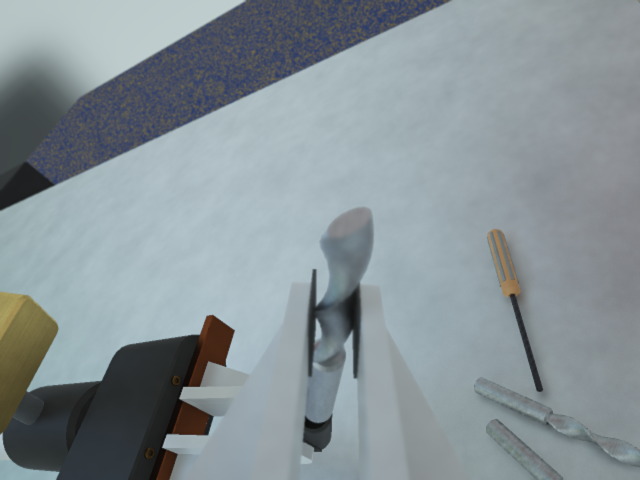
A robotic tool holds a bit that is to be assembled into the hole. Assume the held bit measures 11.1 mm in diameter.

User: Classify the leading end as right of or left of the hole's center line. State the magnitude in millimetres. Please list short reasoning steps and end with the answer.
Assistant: Leading end at (317, 408), hole at (313, 413)
Gap along the axis ≈ 7.7 mm
Pushed straight in, it lands at (318, 414)
Its miss has a component of 4.8 px right
Scale that way ≈ 2.6 px/mm
Offset = 4.8 / 2.6 = 1.8 mm
Answer: right, 1.8 mm
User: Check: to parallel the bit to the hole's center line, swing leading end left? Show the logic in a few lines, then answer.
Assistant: Leading end at (317, 408)
50 mm back along its center line: (328, 348)
If it were straight, that would be at (315, 353)
The difference has a component of 13.2 px right
At about 3.51 px/mm, that's 13.2 / 3.51 = 3.8 mm
Its tail end leans asin(3.8 / 50) = 4° that way, so its leading end points left
Answer: no
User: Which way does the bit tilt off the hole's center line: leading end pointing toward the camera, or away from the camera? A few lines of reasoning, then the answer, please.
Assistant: If it were straight, the bit would be seen about 17° from end-on
It's seen about 19° from end-on
Its tail end leans 19 - 17 = 2° away from the camera, so its leading end points toward the camera
Answer: toward
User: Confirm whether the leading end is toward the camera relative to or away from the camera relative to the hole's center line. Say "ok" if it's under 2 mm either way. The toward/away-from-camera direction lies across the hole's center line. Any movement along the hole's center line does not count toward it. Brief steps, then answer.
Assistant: Leading end at (317, 408), hole at (313, 413)
Gap along the axis ≈ 7.7 mm
Pushed straight in, it lands at (318, 414)
Its miss has a component of 1.4 px toward the camera
Scale that way ≈ 2.67 px/mm
Offset = 1.4 / 2.67 = 0.5 mm
Answer: ok
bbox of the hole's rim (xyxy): [298, 398, 328, 429]
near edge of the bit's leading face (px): (318, 420)
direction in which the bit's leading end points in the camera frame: [-0.06, 0.63, 0.77]
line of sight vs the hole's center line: 16°
